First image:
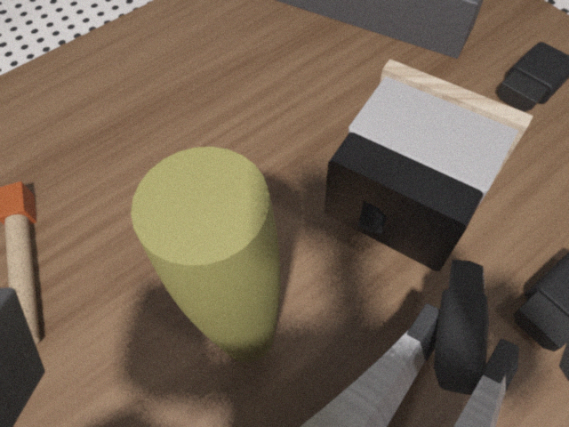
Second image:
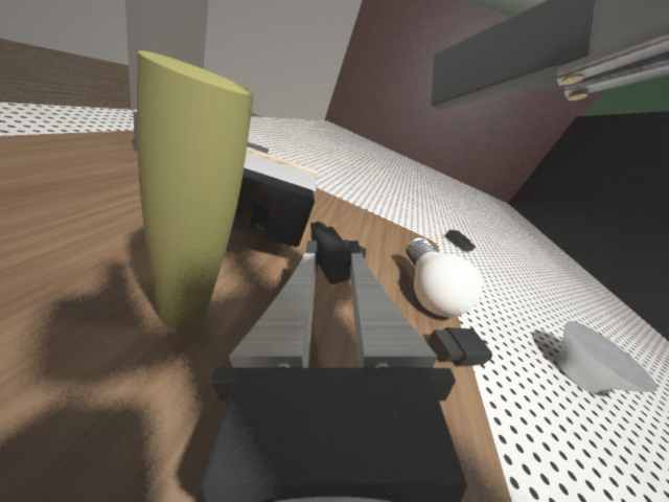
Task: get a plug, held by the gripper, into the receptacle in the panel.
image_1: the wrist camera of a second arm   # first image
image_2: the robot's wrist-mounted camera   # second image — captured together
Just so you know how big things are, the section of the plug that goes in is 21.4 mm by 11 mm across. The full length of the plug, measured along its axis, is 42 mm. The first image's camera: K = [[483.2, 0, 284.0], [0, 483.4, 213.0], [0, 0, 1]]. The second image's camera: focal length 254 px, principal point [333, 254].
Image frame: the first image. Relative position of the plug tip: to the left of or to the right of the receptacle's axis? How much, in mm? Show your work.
Leading end at [468, 274], receptacle at [372, 219]
Gap along the axis ≈ 4.2 mm
Pushed straight in, it lands at [473, 266]
Its miss has a component of 110.6 px to the right
Scale that way ≈ 2.53 px/mm
Offset = 110.6 / 2.53 = 43.7 mm
Answer: 43.7 mm right
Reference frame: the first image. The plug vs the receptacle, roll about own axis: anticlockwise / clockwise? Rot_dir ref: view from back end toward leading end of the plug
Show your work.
Across its leading end, its midline runs from [454, 273] to [484, 275]
Matched to the receptacle, that would run from [454, 270] to [483, 278]
So it's rolled about 21° anticlockwise
Answer: Anticlockwise
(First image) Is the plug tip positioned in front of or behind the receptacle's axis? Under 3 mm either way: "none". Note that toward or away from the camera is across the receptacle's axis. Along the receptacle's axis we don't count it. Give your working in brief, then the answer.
The first image: leading end at [468, 274], receptacle at [372, 219]
The second image: leading end at [317, 233], receptacle at [258, 218]
Let g be the gap along the axis, d the offset away from the first image's camera, and s the offset to the right in the first image
s ≈ 43.7 mm
In the first image it looks -1.0 mm out along the axis: 0.87 g + 0.48 d - 0.06 s = -1.0
In the second image it looks -3.7 mm out along the axis: 0.48 g + 0.88 d - 0.04 s = -3.7
Solving: g = 4.4 mm, d = -4.6 mm
Answer: In front
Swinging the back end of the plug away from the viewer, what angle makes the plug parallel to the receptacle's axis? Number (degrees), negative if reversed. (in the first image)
+5
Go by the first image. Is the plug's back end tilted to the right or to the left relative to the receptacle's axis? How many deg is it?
16 deg right
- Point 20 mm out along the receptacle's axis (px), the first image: [349, 255]
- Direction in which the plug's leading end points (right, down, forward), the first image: [0.28, -0.80, 0.53]
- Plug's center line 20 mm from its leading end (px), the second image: [327, 248]
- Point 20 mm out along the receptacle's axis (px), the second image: [254, 232]
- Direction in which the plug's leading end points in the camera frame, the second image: [-0.37, -0.56, 0.74]
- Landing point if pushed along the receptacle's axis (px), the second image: [317, 231]
